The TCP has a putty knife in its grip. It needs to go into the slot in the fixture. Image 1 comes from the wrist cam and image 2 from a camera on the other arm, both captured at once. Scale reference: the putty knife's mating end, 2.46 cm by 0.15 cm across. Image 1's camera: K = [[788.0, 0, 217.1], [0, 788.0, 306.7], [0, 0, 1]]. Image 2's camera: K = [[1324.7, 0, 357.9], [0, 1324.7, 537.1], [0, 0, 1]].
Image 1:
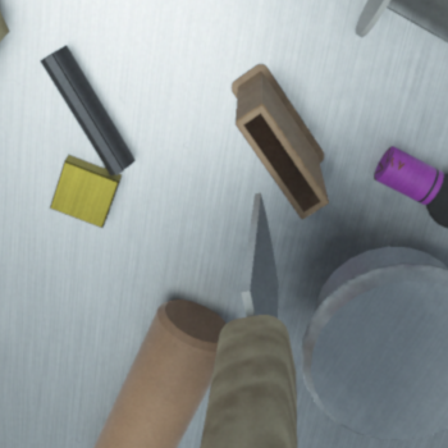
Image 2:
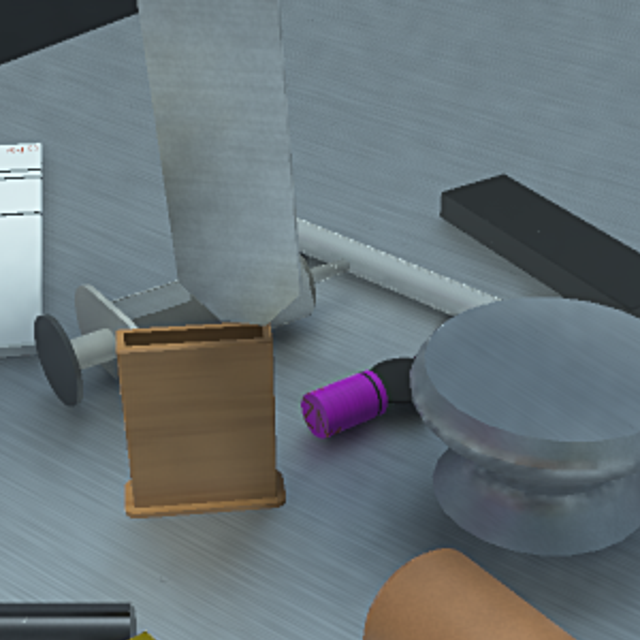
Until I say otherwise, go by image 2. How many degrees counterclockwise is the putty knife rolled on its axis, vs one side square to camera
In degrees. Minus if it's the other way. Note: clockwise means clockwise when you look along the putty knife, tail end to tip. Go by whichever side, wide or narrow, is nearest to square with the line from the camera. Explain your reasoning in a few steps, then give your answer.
Across its tip, its midline runs from (221, 319) to (266, 324)
Square to the camera, that would run from (220, 324) to (267, 319)
So it's rolled about 22° clockwise
Answer: -22

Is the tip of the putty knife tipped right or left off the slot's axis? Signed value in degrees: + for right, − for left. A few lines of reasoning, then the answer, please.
Tip at (243, 322)
50 mm back along its center line: (215, 70)
If it were straight, that would be at (233, 68)
The difference has a component of 17.7 px left
At about 5.85 px/mm, that's 17.7 / 5.85 = 3.0 mm
Its tail end leans asin(3.0 / 50) = 3° that way, so its tip points right
Answer: 3

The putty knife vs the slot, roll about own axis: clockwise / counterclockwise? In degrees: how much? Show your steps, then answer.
Across its tip, its midline runs from (221, 319) to (266, 324)
Matched to the slot, that would run from (220, 324) to (267, 319)
So it's rolled about 23° clockwise
Answer: clockwise, 23°

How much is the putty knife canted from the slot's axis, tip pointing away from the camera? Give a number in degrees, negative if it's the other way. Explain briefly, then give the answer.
If it were straight, the putty knife would be seen about 59° from end-on
It's seen about 59° from end-on
Its tail end leans 59 - 59 = 0°
Answer: 0

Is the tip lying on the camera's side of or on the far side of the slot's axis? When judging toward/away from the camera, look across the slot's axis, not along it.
camera's side

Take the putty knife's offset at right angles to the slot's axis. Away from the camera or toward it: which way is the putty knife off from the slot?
toward

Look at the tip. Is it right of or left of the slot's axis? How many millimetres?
right, 10.1 mm

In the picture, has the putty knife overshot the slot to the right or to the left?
It has overshot to the right.
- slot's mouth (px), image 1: (282, 164)
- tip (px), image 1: (267, 229)
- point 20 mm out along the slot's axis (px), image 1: (285, 190)
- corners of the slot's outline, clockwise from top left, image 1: (243, 125), (260, 112), (321, 201), (303, 212)
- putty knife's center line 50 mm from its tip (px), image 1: (261, 314)
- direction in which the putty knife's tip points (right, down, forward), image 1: [0.08, -0.43, 0.90]
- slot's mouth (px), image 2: (194, 335)
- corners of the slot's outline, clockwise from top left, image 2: (124, 332), (262, 324), (264, 338), (124, 346)
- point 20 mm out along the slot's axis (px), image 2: (187, 247)
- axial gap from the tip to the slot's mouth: 9.2 mm
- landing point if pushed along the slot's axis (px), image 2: (245, 361)
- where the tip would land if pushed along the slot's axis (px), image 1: (267, 216)

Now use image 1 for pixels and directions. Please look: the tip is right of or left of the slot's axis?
left

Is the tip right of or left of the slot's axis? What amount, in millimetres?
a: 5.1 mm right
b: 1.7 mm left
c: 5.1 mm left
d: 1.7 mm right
c
